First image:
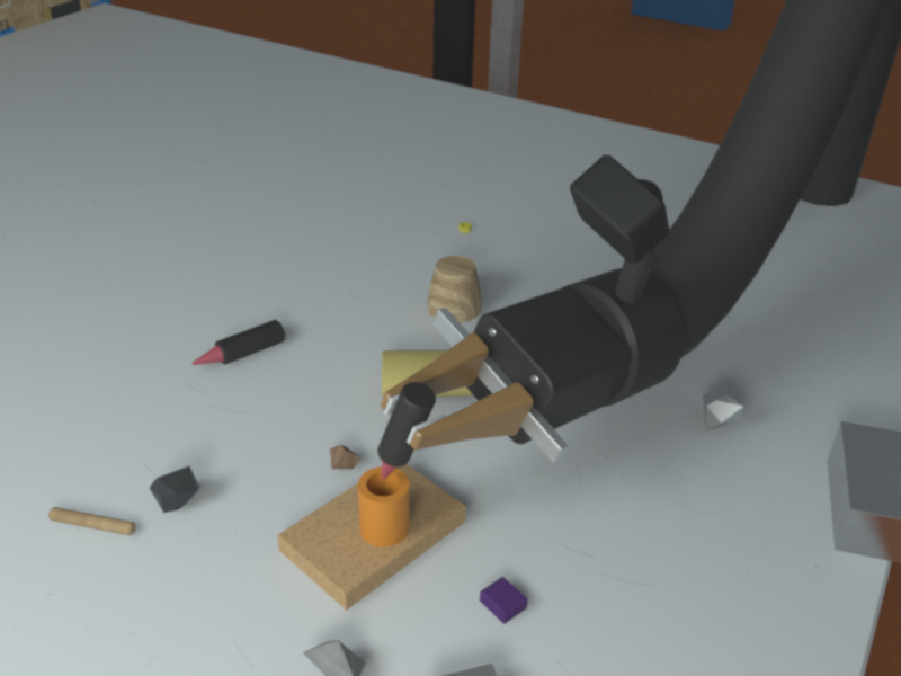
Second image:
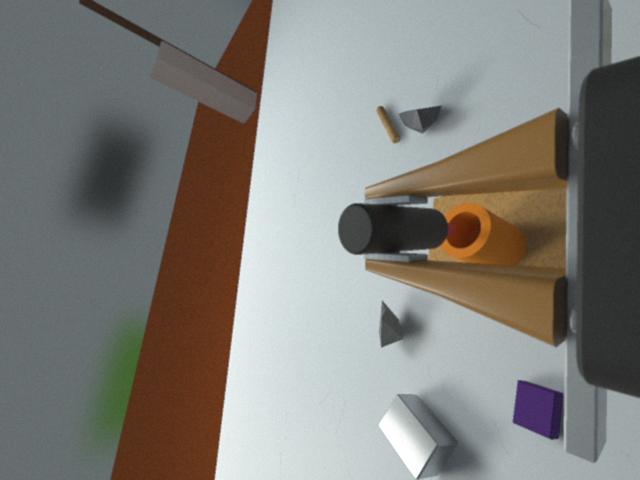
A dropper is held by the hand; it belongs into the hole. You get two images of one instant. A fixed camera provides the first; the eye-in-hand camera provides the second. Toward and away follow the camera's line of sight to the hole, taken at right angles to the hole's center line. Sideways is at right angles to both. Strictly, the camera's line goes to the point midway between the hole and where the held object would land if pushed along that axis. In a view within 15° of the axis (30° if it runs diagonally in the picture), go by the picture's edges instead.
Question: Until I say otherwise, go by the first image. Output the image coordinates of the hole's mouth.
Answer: (383, 483)
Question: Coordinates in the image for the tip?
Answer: (383, 477)
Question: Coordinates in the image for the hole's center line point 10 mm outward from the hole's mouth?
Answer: (383, 469)
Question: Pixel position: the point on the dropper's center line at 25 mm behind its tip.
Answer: (396, 447)
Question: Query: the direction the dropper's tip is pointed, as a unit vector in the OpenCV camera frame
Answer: [-0.30, 0.69, 0.66]
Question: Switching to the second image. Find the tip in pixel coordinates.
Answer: (453, 228)
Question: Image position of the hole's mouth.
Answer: (462, 230)
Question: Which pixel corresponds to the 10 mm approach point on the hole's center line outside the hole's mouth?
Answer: (449, 223)
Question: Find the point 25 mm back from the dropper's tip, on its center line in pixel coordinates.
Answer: (422, 228)
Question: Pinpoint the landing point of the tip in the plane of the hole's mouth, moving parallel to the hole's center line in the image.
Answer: (461, 232)
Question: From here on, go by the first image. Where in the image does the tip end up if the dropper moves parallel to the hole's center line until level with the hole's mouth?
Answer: (383, 485)
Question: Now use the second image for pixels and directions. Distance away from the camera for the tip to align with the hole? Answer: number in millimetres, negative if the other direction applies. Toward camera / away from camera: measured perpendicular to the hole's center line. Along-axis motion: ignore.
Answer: 0
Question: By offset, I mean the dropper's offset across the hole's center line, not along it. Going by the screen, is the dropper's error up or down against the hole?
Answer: The error is down on the screen.
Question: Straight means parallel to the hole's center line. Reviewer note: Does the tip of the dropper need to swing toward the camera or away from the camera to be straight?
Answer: The tip needs to swing 13° toward the camera.
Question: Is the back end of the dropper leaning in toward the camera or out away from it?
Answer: toward
